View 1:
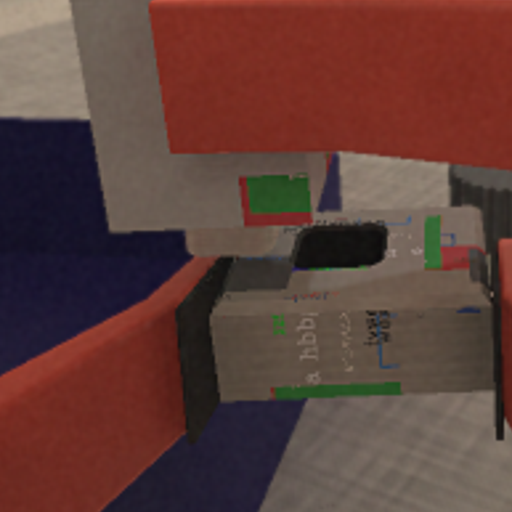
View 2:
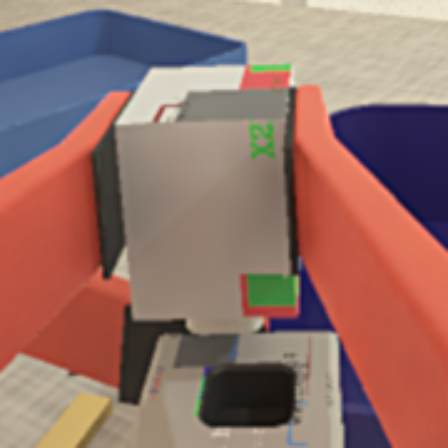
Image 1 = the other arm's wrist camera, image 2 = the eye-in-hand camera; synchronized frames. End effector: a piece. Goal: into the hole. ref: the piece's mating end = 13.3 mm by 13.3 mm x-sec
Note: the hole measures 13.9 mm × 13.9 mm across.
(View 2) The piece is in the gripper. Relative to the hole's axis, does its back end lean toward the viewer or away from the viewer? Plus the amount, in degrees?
0.0°
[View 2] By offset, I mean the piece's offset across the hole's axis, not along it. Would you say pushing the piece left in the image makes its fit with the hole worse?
Yes
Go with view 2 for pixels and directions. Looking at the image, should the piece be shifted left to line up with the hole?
No
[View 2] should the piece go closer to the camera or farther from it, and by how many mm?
closer to the camera, 15.7 mm
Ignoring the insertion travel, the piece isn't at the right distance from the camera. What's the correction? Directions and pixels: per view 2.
Bring it closer to the camera.
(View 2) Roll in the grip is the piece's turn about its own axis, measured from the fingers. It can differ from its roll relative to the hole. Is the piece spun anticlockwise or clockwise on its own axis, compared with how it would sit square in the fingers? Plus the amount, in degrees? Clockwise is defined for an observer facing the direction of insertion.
0.0°
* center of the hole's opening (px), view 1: (340, 245)
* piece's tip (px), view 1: (237, 236)
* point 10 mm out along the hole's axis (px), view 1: (335, 188)
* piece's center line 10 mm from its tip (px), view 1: (230, 177)
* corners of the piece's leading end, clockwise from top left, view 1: (206, 220), (284, 217), (271, 254), (186, 257)
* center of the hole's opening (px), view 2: (248, 393)
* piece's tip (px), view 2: (227, 312)
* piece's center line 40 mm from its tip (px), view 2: (212, 98)
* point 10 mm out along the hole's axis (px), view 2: (245, 337)
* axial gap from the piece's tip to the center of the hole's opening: 4.7 mm
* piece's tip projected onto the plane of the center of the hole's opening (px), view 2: (229, 335)
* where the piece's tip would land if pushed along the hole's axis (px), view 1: (240, 263)
